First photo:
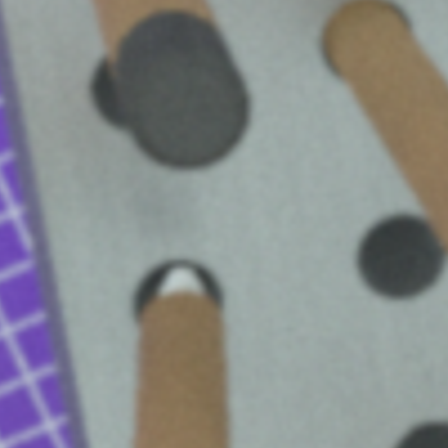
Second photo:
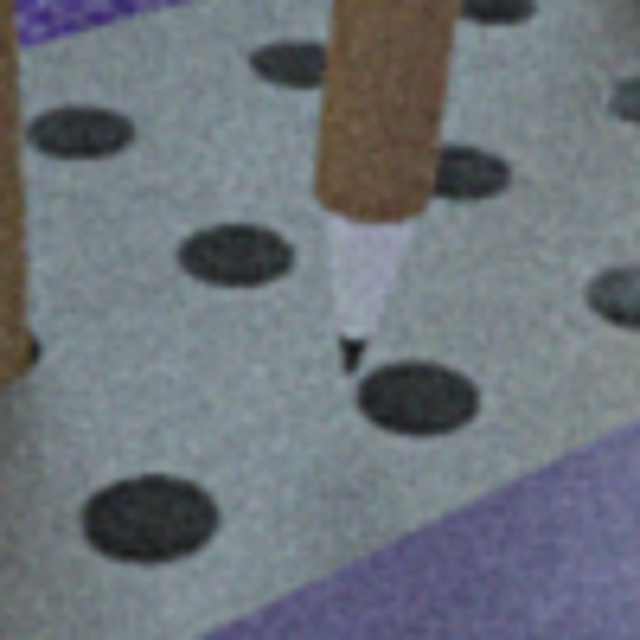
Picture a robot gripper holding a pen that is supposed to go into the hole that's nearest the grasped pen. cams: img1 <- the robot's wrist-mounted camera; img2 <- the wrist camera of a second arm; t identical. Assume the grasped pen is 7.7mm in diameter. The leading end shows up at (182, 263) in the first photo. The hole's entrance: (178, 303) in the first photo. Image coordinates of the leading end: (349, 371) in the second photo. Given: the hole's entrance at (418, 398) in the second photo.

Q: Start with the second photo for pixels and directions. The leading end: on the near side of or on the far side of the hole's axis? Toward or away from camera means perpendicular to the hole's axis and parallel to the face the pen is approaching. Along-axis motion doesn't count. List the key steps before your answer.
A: The second photo: leading end at (349, 371), hole at (418, 398)
The first photo: leading end at (182, 263), hole at (178, 303)
Let g be the gap along the axis, d the offset away from the second photo's camera, and s the offset to the right in the second photo
s ≈ -4.9 mm
In the second photo it looks 1.5 mm out along the axis: 0.8 g + 0.6 d + 0.01 s = 1.5
In the first photo it looks 1.4 mm across the axis (right is positive): 0.71 d - 0.71 s = 1.4
Solving: g = 4.1 mm, d = -2.9 mm
=> near side

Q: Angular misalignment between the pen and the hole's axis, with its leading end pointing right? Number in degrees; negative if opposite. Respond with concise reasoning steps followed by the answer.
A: Leading end at (349, 371)
20 mm back along its center line: (379, 138)
If it were straight, that would be at (361, 121)
The difference has a component of 18.7 px right
At about 15.75 px/mm, that's 18.7 / 15.75 = 1.2 mm
Its back end leans asin(1.2 / 20) = 3° that way, so its leading end points left
=> -3

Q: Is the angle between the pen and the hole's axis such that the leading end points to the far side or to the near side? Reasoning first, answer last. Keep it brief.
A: If it were straight, the pen would be seen about 54° from end-on
It's seen about 48° from end-on
Its back end leans 54 - 48 = 6° to the near side, so its leading end points to the far side
=> far side

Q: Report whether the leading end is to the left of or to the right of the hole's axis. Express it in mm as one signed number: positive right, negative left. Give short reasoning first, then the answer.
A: Leading end at (349, 371), hole at (418, 398)
Gap along the axis ≈ 4.2 mm
Pushed straight in, it lands at (346, 420)
Its miss has a component of 69.7 px left
Scale that way ≈ 14.25 px/mm
Offset = 69.7 / 14.25 = 4.9 mm
=> -4.9

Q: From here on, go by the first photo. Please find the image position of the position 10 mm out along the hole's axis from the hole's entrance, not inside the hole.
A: (189, 344)

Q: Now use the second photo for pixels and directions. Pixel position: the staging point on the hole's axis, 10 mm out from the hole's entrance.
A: (426, 282)

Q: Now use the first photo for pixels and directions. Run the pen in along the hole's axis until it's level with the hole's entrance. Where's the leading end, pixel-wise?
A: (177, 248)
